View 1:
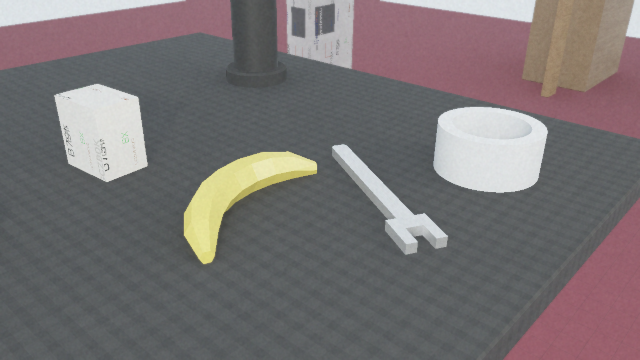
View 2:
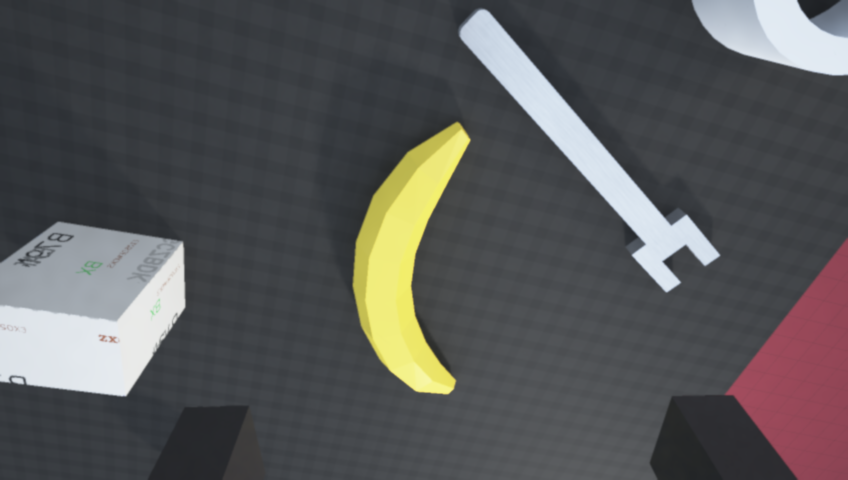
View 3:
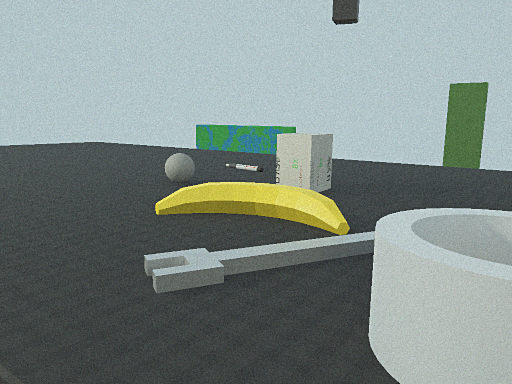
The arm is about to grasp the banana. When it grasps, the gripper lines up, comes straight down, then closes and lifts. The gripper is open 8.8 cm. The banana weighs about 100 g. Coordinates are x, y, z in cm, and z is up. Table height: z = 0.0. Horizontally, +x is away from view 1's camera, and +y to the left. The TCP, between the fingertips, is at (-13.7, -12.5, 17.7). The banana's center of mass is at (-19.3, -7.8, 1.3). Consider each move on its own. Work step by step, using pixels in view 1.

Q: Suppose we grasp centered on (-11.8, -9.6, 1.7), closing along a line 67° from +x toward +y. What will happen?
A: Open fingertips: (227, 144) and (304, 158)
Their height above the table: 1.7 cm
Way in: clear.
The fingers overlap it by 0.7 cm from their tips.
They meet a corner or a slope.
That's too steep for friction to hold.
Answer: It slips out of the fingers as they lift.

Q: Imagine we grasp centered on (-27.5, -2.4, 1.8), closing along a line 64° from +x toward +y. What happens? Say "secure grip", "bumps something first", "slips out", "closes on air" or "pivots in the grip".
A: Open fingertips: (107, 219) and (198, 247)
Their height above the table: 1.8 cm
Way in: clear.
Between the pads: nothing. They close 0.5 cm short of it.
Answer: closes on air

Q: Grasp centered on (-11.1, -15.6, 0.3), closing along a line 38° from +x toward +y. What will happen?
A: Open fingertips: (299, 147) and (352, 176)
Their height above the table: 0.3 cm
Way in: a finger hits the wrench at (360, 169).
Answer: A finger hits the wrench on the way in.
